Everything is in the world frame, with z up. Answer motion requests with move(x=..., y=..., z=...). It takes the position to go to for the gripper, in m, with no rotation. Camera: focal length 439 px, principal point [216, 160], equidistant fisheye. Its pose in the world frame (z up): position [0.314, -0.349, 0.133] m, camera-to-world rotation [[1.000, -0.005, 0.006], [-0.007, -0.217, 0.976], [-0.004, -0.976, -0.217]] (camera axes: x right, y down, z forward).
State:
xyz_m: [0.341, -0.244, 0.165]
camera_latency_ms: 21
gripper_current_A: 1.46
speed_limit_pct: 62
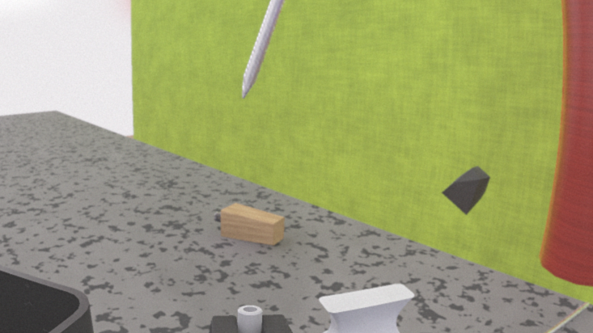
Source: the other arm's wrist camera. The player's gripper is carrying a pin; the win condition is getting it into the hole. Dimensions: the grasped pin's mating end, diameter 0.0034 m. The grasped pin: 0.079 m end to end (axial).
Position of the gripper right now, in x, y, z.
[0.341, -0.244, 0.165]
